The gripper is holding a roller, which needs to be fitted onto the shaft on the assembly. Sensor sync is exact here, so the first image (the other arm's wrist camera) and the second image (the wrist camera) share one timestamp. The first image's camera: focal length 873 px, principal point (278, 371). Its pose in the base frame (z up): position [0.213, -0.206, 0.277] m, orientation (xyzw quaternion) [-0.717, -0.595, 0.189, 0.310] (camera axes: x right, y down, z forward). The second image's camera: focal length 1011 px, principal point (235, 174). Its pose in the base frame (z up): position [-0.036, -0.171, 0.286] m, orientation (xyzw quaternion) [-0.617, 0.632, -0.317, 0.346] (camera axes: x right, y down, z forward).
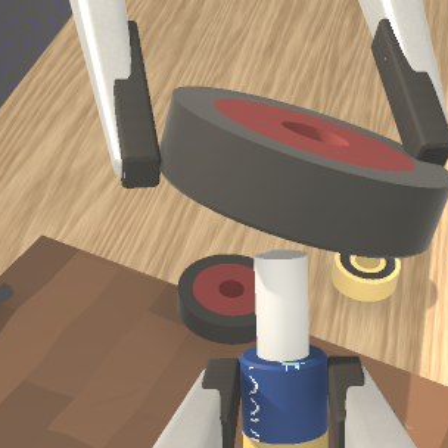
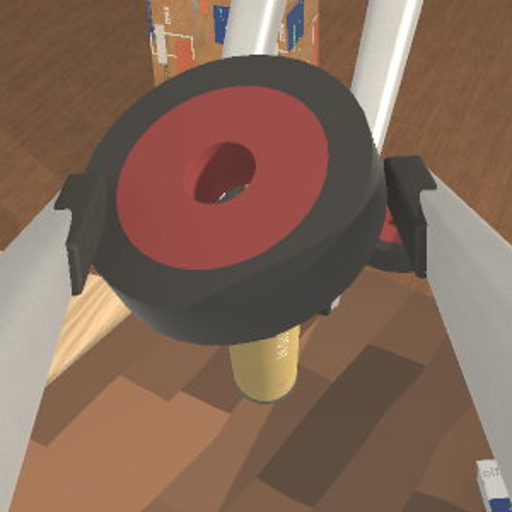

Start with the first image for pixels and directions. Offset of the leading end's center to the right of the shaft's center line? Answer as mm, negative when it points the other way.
3

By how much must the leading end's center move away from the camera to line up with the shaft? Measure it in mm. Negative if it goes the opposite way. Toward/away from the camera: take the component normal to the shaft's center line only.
1

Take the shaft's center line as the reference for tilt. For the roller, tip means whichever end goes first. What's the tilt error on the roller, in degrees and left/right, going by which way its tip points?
18° left

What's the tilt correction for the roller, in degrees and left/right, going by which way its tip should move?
18° right

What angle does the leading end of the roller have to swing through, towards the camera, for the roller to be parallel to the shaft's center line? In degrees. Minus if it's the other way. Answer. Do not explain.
7

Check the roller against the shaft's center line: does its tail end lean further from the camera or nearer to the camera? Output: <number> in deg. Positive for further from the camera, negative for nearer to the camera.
-7
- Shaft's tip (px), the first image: (280, 254)
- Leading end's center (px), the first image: (294, 202)
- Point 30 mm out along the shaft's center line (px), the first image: (276, 71)
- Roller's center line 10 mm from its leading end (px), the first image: (312, 144)
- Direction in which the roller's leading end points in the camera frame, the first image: [-0.28, 0.87, 0.41]
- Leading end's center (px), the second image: (242, 214)
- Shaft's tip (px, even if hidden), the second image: (258, 240)
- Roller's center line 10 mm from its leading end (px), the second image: (223, 179)
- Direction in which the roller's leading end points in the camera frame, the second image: [0.31, 0.57, 0.76]
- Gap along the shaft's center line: 9 mm
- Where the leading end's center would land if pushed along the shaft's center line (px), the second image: (244, 234)
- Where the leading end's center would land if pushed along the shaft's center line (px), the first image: (295, 254)

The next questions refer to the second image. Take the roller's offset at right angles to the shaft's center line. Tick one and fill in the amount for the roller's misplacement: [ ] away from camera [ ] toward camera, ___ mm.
Away from camera, 1 mm
